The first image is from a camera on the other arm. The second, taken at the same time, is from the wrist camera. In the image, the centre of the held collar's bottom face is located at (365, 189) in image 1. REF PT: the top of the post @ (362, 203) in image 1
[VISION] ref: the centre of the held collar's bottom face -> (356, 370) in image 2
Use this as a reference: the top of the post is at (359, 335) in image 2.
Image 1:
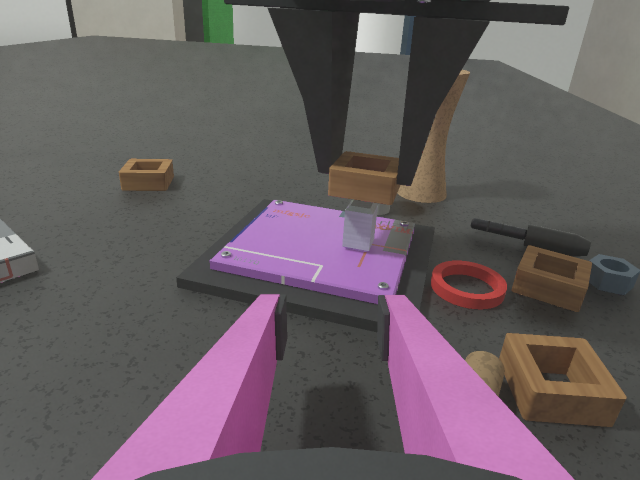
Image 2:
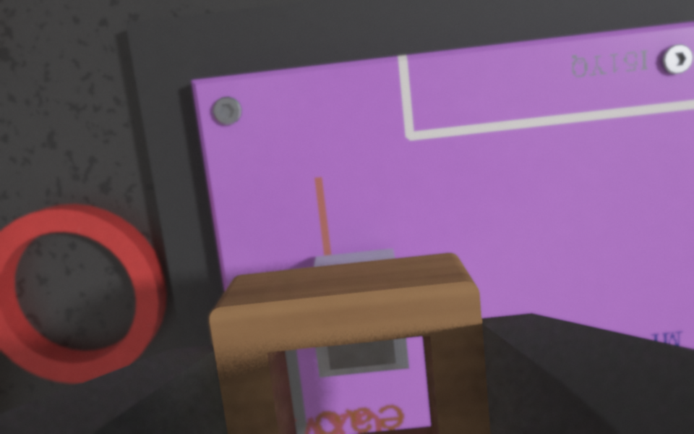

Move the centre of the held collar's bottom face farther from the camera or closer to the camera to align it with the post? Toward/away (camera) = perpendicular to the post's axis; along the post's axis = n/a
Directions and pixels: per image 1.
closer
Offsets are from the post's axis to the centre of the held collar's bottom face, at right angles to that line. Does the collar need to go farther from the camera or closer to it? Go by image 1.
Closer to the camera, by 2.0 mm.
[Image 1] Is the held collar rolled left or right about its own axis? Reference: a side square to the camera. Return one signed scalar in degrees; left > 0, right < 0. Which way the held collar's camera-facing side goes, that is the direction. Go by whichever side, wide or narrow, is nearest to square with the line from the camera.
10
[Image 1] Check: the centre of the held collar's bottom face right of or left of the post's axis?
right
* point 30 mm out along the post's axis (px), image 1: (368, 140)
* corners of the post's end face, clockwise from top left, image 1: (354, 198), (373, 201), (370, 208), (350, 205)
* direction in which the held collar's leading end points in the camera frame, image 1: [-0.04, 0.89, 0.46]
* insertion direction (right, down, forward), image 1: [-0.05, 0.89, 0.46]
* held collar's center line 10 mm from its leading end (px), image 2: (357, 408)
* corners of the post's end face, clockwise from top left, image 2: (322, 307), (389, 300), (395, 363), (330, 369)
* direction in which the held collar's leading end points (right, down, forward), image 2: [0.01, -0.20, 0.98]
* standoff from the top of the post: 6.3 mm
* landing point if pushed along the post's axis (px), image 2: (356, 350)
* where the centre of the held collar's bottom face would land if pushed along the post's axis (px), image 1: (364, 202)
